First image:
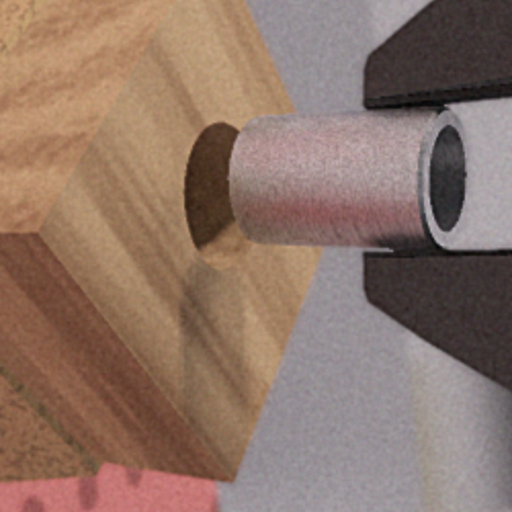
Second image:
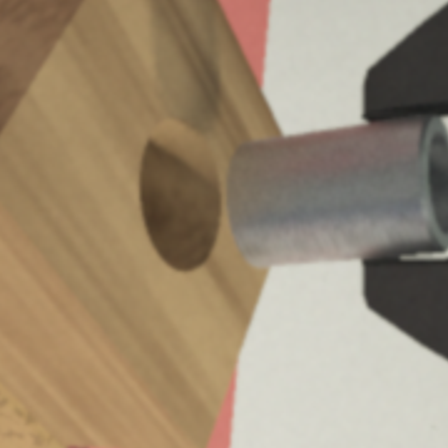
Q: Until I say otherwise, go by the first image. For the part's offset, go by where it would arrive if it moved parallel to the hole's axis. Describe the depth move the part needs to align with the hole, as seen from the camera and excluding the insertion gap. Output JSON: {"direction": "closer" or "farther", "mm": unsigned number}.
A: {"direction": "farther", "mm": 4.0}

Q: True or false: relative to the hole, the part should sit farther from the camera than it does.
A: True

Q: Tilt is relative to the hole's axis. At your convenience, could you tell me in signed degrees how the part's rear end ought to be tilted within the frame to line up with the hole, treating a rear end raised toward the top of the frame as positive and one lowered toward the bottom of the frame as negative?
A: +2°

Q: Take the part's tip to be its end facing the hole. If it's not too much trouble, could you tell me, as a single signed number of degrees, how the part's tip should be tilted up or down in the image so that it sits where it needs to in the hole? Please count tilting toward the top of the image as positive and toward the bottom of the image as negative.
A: -2°

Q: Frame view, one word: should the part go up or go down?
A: down

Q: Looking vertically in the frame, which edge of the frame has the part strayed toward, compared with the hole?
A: The top edge

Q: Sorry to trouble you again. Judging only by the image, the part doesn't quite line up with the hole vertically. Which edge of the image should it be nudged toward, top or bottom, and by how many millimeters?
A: Bottom, 1.8 mm
